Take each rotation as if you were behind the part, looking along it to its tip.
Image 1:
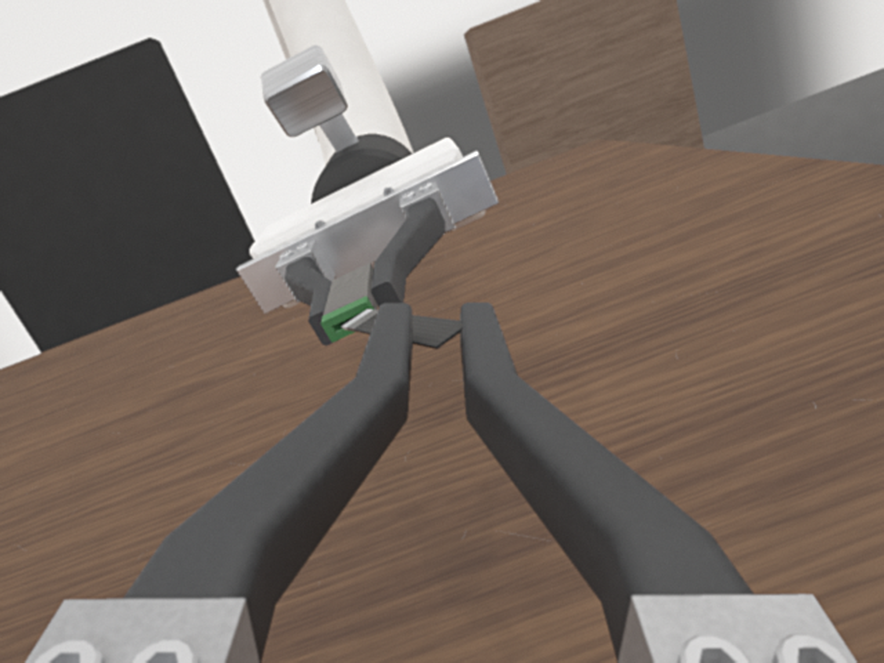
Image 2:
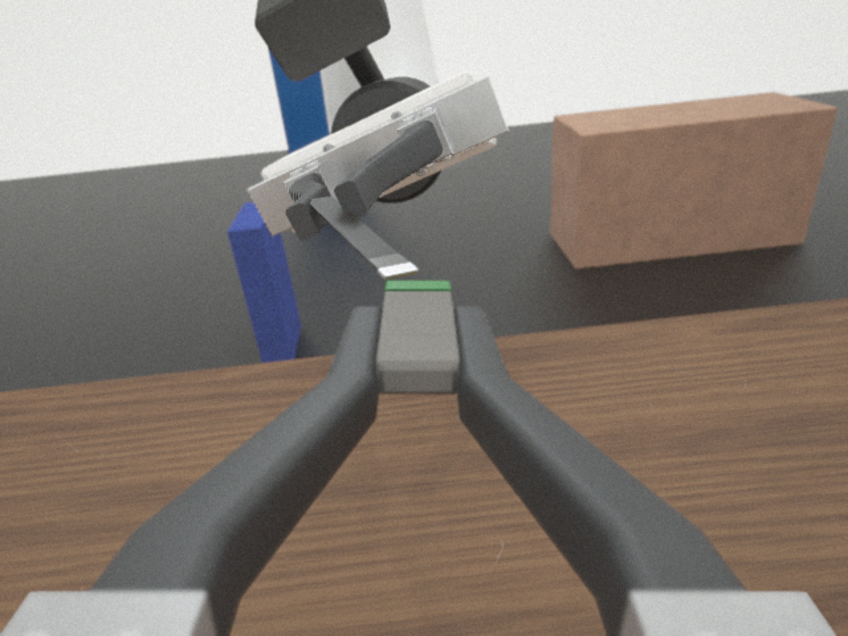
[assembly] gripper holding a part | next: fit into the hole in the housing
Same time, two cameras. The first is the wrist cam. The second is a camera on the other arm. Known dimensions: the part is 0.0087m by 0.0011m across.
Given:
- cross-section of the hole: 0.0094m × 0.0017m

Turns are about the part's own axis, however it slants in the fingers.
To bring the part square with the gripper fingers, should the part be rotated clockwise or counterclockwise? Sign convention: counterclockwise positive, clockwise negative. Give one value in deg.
-31
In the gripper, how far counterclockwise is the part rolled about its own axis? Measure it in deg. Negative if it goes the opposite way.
31
